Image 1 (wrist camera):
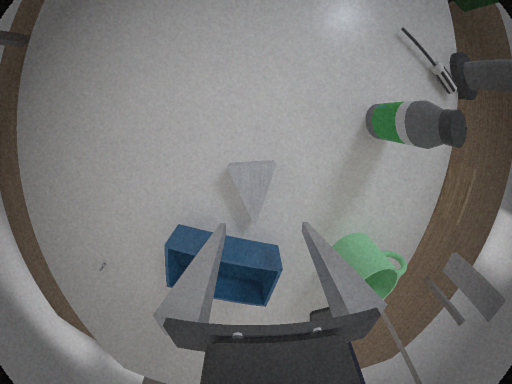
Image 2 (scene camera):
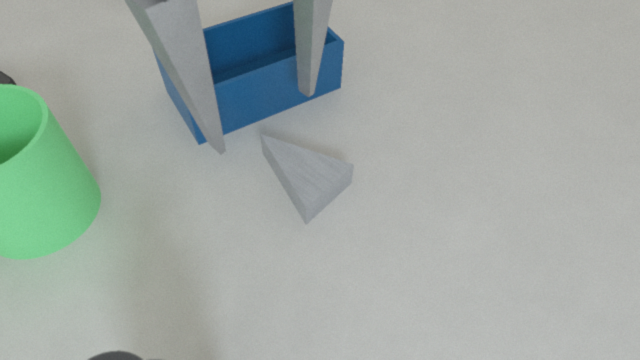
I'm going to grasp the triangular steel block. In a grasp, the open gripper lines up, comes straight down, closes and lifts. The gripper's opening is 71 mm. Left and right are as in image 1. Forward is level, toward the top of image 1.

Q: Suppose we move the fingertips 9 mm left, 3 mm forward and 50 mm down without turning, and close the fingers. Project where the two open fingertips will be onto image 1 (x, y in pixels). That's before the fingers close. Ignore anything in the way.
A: (223, 203) and (284, 203)

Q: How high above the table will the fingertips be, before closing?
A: 5 mm

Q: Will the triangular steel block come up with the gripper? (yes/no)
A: yes
